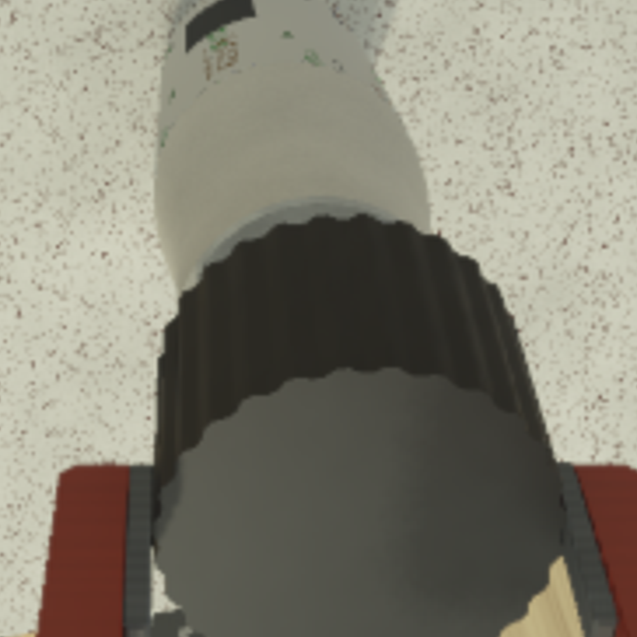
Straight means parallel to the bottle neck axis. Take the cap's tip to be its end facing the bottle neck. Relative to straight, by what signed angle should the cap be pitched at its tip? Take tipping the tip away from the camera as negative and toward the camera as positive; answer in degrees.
-11°
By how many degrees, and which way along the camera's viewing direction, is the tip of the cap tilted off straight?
11° toward the camera
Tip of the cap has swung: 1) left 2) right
2
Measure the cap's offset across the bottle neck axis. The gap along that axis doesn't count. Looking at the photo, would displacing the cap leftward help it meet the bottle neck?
Yes
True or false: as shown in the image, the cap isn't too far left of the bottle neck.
True
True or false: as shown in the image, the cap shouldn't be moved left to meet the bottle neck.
False
